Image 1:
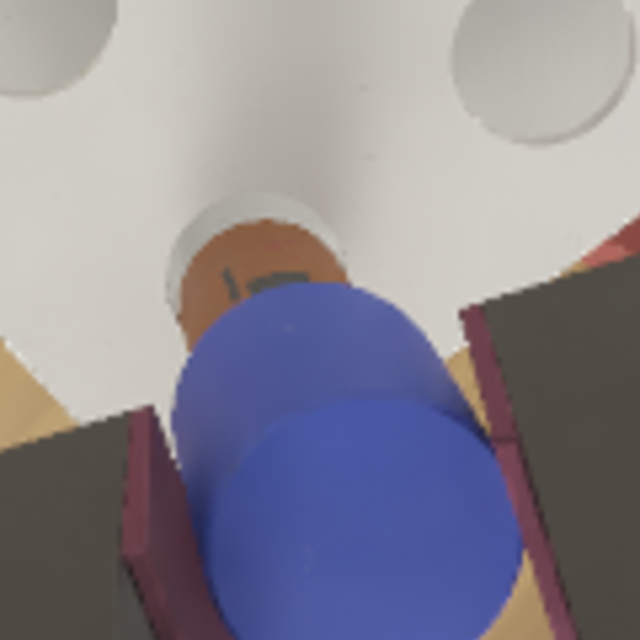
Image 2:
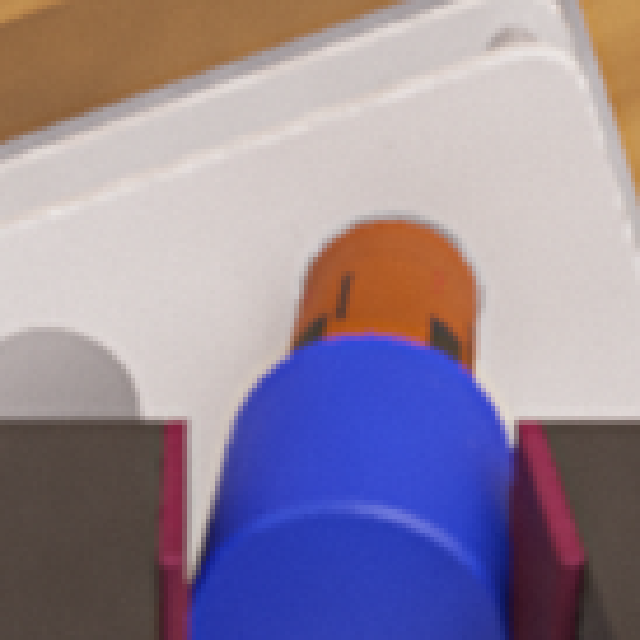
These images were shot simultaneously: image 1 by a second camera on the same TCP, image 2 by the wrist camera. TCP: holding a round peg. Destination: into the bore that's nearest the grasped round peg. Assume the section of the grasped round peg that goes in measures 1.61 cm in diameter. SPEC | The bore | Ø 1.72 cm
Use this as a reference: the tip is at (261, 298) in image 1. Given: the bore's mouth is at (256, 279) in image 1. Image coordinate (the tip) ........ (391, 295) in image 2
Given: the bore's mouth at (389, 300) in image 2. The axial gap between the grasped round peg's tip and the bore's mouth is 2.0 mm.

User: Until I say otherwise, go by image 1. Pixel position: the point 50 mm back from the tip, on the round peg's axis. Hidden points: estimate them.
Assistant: (340, 486)
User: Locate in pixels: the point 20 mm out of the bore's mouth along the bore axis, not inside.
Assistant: (269, 353)
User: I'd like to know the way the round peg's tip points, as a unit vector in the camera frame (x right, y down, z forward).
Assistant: [-0.10, -0.35, 0.93]
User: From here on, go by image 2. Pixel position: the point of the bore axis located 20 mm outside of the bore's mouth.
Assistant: (394, 386)
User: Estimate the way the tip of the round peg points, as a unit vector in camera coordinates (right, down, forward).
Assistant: [0.12, -0.49, 0.87]
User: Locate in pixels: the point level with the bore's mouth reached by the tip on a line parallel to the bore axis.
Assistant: (390, 287)
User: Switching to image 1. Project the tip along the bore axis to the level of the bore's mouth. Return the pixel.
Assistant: (259, 291)
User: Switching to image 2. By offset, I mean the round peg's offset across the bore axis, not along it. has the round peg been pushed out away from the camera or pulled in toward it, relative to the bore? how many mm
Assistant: pulled in toward the camera, 1.2 mm
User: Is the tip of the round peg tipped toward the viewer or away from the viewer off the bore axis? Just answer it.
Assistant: toward
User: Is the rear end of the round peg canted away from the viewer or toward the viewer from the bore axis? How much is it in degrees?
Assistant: away, 2°
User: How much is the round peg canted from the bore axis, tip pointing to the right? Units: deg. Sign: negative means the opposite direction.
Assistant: +4
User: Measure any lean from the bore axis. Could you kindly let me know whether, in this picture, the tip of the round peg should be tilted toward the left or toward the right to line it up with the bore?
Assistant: The tip should be tilted toward the left.
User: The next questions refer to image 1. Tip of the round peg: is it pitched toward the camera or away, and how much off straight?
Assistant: Away, 2°
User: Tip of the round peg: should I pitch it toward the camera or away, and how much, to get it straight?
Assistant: Toward, 2°
